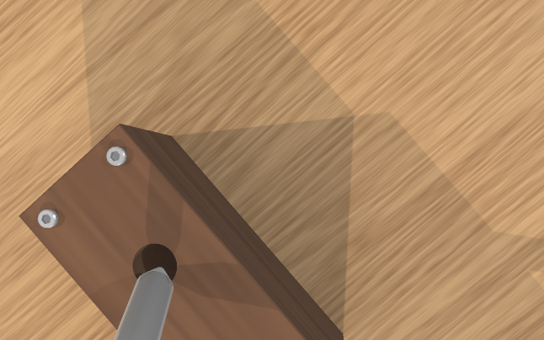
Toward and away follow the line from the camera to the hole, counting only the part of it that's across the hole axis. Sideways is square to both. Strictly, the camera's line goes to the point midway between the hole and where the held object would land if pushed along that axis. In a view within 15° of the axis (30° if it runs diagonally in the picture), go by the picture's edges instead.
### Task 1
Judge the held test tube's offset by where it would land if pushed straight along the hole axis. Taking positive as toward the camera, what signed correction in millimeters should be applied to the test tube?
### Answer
-1 mm

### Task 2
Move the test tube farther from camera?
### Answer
Yes

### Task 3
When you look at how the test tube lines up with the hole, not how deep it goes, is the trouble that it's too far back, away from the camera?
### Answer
No

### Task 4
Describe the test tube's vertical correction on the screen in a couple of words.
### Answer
Move it up

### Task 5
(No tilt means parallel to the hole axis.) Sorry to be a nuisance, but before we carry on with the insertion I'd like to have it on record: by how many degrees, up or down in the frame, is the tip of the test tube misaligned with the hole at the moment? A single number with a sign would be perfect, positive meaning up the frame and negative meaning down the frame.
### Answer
+20°

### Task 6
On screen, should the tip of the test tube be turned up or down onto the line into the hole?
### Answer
down

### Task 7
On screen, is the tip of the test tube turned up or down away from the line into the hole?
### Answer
up
